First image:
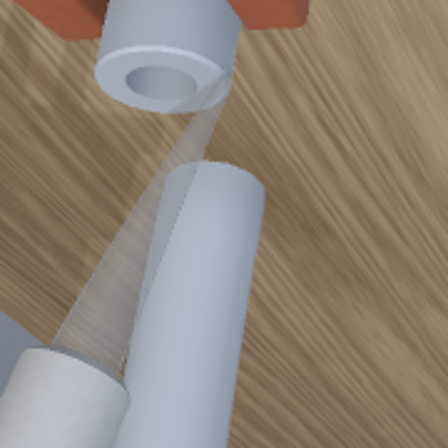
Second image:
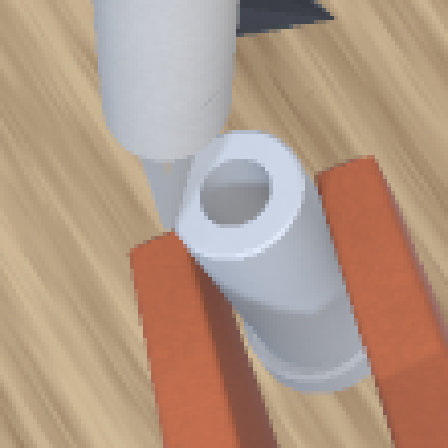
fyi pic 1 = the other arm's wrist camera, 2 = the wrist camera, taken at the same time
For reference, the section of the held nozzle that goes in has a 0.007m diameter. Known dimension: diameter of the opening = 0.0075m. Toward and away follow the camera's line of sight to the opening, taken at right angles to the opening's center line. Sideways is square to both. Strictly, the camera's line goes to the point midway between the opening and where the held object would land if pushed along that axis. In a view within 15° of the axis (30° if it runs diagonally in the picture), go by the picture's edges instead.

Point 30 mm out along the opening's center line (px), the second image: (145, 59)
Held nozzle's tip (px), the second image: (169, 224)
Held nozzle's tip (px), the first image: (226, 80)
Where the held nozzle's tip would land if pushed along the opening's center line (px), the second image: (170, 225)
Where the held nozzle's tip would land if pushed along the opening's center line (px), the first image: (227, 76)

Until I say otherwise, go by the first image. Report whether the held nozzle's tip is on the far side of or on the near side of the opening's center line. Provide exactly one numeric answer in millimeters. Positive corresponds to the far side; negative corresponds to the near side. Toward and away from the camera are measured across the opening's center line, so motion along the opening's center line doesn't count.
-3

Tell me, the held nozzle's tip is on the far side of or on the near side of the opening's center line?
Near side
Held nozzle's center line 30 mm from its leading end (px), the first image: (96, 334)
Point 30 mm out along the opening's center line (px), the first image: (119, 363)
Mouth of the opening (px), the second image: (235, 192)
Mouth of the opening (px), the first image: (161, 83)

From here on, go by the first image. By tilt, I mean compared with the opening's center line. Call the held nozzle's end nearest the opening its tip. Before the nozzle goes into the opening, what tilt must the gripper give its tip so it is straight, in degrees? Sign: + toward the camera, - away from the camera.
+4°

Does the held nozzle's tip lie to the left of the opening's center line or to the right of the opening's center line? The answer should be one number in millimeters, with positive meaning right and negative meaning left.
+7

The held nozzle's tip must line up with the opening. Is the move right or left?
Left
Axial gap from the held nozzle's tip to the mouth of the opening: 0 mm

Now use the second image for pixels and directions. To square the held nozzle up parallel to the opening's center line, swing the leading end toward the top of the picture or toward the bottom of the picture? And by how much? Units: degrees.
Down, 4 degrees

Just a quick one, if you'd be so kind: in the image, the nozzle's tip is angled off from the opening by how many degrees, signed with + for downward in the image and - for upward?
-4°

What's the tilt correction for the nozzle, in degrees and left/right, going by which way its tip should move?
17° right

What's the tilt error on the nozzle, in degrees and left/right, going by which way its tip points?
17° left
